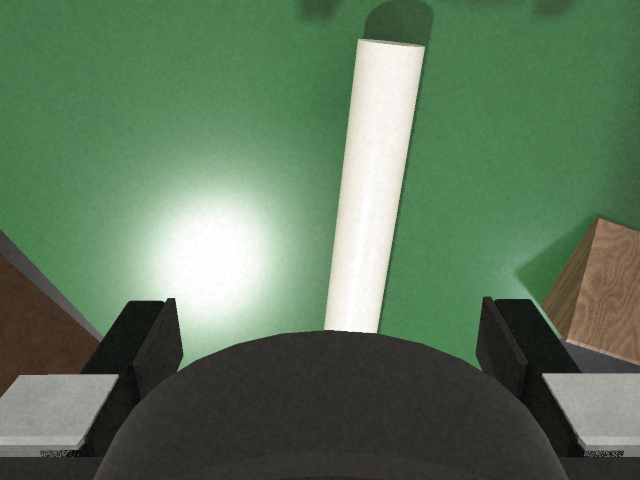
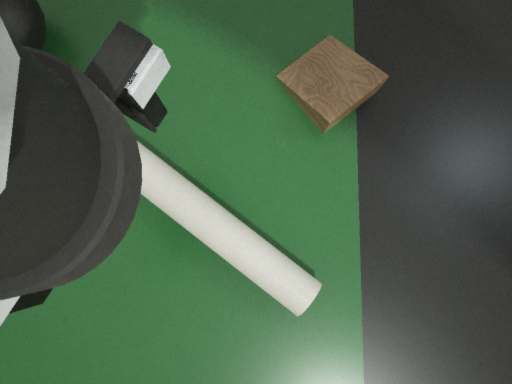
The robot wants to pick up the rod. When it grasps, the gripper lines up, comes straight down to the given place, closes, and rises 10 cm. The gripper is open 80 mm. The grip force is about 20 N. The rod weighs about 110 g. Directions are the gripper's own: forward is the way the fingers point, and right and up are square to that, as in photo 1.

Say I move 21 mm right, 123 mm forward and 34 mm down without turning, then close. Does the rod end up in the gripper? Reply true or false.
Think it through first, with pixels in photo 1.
Open fingertips: [291, 248] and [448, 247]
Their height above the table: 12 mm
Way in: clear.
The fingers overlap it by 16 mm from their tips.
Width at the pads: 30 mm
Once gripped, the pads press on it head-on.
Weight: about 110 g
Center of mass: [362, 247], 1 mm horizontally from the middle of where it's gripped
The pads can hold that.
Answer: true
